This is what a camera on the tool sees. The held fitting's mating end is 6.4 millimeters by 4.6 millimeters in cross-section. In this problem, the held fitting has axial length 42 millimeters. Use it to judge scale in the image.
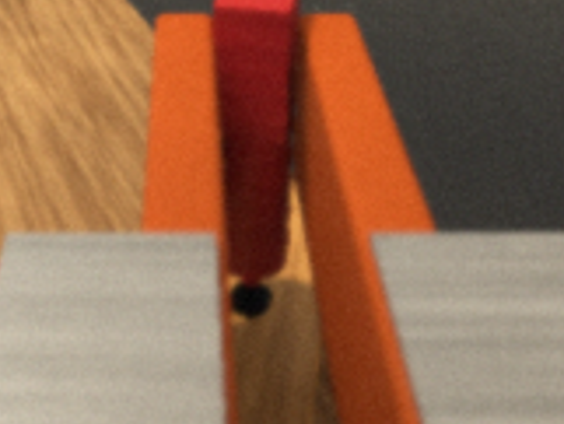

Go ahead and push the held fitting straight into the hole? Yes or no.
Yes. It's lined up and straight, so push it straight in.
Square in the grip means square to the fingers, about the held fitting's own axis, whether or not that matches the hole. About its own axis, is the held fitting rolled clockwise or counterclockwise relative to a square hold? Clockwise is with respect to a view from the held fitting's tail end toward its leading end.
Clockwise
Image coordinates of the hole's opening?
(250, 298)
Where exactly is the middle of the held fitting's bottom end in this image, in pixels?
(252, 277)
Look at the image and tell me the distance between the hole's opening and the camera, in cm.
15.1 cm
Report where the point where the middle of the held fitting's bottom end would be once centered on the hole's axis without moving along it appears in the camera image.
(250, 279)
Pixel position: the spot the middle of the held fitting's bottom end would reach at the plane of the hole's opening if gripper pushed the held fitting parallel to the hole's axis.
(252, 296)
